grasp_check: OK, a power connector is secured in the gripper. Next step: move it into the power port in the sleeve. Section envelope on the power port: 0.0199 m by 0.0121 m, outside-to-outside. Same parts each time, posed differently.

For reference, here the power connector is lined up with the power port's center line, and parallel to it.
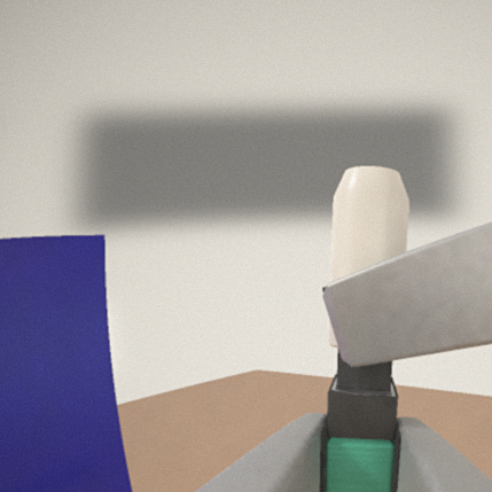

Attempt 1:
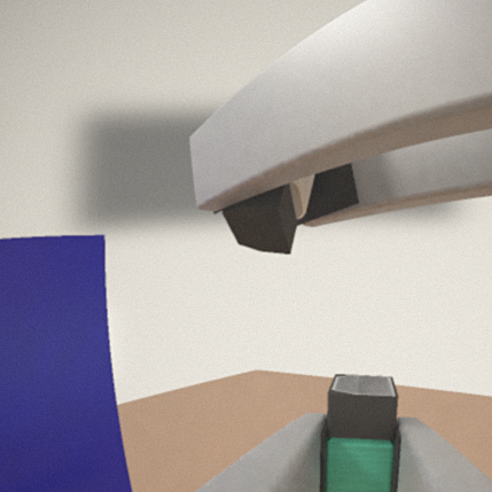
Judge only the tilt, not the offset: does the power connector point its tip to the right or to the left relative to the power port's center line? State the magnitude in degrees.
Left, 8.4°

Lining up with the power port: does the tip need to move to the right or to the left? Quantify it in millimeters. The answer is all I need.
Right, 23 mm

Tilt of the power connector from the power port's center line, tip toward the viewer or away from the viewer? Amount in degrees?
Toward, 19.6°

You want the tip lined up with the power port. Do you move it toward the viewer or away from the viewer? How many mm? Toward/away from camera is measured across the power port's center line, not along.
Away, 9 mm

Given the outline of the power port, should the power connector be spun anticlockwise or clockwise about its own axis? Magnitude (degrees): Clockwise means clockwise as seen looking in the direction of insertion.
Clockwise, 1.0°

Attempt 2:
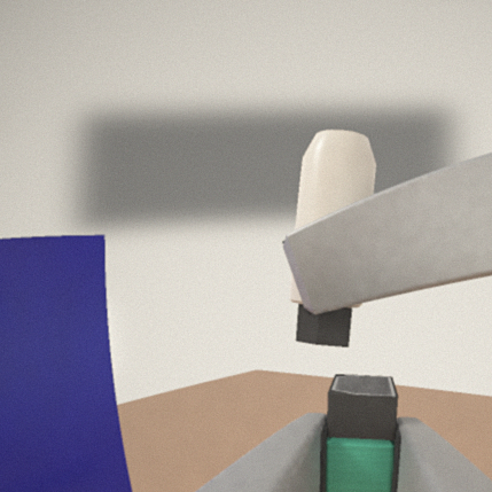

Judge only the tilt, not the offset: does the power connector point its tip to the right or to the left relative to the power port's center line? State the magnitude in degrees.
Left, 3.1°

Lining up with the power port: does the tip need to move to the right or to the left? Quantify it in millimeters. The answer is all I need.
Right, 10 mm

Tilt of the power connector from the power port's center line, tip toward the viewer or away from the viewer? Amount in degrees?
Away, 1.5°

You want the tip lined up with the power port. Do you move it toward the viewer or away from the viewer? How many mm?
Toward, 3 mm

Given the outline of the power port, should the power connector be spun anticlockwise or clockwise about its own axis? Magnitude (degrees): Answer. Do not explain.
Clockwise, 4.3°

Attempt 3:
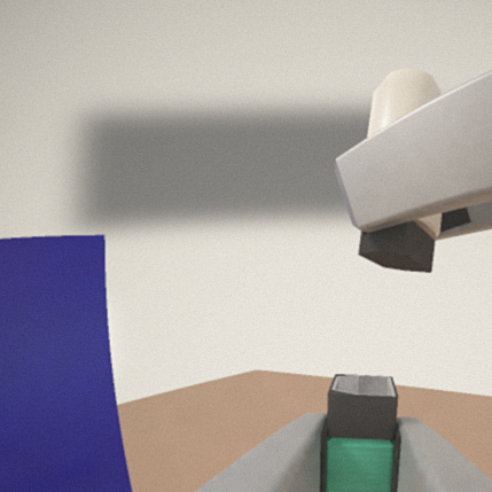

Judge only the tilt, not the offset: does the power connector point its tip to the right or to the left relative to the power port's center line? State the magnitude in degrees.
Left, 4.6°

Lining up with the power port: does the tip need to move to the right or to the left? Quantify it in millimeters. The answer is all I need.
Left, 6 mm

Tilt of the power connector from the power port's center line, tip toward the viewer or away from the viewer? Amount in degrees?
Toward, 5.7°

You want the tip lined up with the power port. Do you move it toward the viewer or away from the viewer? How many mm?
0 mm

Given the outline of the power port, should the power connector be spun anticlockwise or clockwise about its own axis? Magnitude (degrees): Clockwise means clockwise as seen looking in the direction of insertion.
Anticlockwise, 25.8°

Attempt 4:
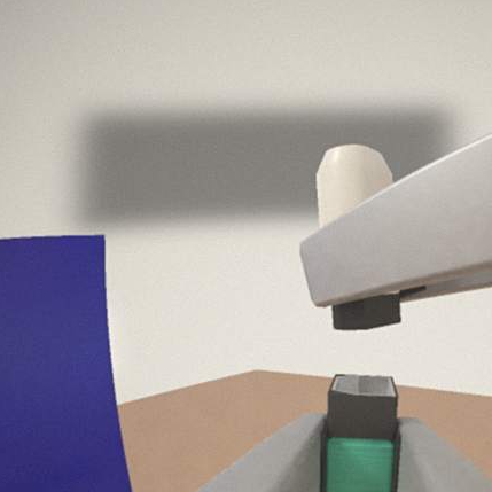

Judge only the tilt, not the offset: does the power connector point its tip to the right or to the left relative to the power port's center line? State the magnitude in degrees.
Right, 6.1°

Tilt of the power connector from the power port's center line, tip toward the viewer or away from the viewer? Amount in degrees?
Away, 0.4°

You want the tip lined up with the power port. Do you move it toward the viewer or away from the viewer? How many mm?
Toward, 17 mm

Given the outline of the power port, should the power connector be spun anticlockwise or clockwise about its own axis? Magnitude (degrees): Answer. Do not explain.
Anticlockwise, 30.1°
